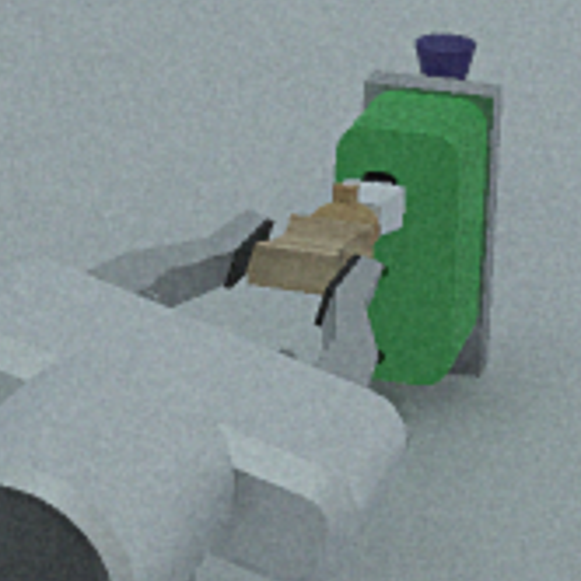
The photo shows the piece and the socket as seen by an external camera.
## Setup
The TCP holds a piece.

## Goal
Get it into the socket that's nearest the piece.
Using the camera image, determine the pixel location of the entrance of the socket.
(379, 182)

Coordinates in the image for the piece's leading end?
(387, 191)

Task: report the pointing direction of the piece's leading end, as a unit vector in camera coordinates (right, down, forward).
[0.19, -0.11, 0.97]

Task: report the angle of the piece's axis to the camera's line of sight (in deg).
22

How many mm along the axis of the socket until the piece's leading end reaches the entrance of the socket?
11 mm

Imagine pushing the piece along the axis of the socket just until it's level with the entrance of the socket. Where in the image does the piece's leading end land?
(397, 178)

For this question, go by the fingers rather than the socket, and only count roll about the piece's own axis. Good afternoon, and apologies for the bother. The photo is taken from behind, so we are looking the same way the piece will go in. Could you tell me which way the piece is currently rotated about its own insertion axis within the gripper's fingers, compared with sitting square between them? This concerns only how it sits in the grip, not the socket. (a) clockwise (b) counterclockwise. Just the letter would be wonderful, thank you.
b

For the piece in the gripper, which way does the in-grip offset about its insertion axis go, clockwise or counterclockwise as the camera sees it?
counterclockwise

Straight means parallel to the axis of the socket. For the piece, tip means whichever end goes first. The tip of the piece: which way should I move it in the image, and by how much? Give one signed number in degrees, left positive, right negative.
2°

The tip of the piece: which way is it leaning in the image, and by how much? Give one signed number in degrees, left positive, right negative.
-2°

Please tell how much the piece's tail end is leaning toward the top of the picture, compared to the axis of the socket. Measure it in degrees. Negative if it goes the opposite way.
+6

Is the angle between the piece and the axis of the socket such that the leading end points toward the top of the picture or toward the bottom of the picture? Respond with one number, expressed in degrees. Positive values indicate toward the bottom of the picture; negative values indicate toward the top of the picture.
+6
